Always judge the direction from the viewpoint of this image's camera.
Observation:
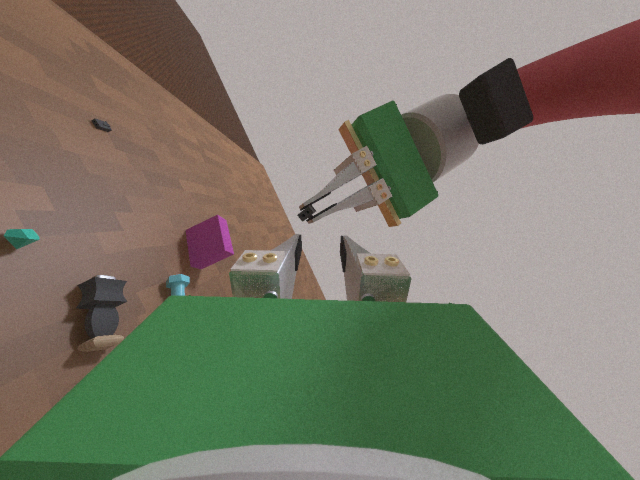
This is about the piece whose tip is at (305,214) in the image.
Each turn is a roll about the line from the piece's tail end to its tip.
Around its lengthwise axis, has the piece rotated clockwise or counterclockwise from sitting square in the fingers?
counterclockwise
